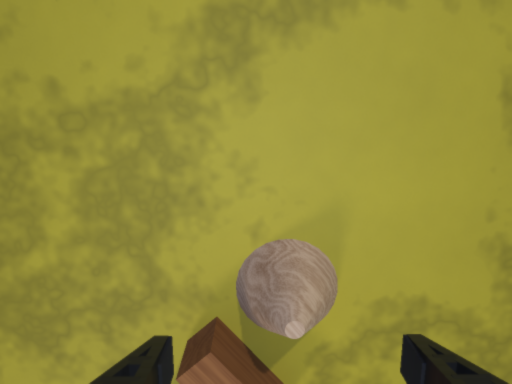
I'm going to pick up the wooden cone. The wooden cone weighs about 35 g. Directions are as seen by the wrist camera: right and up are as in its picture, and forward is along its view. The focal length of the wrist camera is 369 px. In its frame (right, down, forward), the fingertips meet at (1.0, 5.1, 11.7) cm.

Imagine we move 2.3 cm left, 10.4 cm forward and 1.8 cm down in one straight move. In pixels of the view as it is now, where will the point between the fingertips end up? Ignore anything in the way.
(233, 308)

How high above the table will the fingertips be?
1.2 cm

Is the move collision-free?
No
